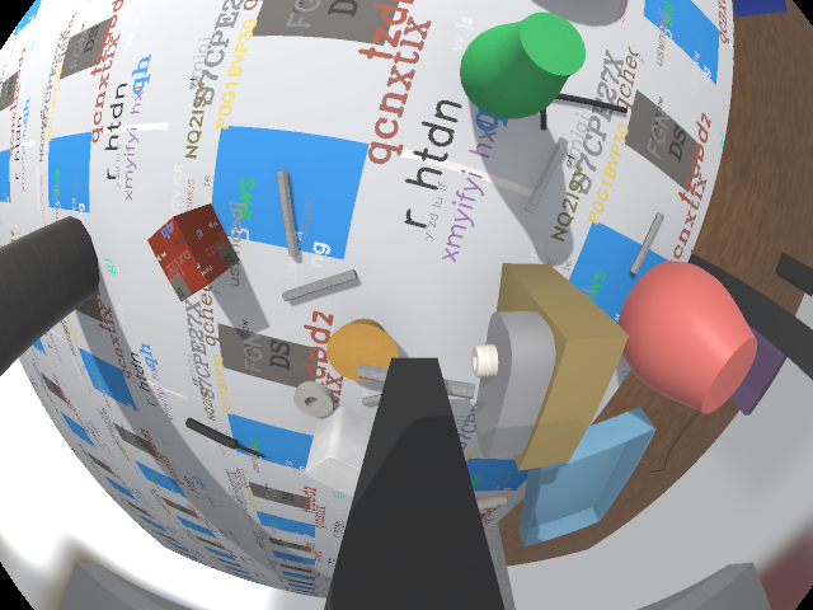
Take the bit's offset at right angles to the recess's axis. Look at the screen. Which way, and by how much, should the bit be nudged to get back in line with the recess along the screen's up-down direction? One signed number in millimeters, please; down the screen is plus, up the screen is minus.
-11 mm

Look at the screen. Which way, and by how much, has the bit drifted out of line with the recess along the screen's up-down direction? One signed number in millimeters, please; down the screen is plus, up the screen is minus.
+11 mm

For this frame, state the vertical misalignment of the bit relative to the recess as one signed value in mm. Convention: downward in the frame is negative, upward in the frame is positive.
-11 mm

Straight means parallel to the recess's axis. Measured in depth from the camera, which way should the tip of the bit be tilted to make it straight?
Away from the camera

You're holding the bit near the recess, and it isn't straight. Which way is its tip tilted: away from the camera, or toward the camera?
toward

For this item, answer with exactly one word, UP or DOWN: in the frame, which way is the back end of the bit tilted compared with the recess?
UP

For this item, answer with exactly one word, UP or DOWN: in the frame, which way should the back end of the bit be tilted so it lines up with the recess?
DOWN

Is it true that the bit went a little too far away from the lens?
No

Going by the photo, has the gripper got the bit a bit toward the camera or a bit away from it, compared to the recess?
A bit toward the camera, 14 mm.

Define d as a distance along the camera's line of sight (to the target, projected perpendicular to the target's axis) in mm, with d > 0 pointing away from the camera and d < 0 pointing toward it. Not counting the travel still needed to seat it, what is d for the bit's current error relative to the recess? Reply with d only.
-14
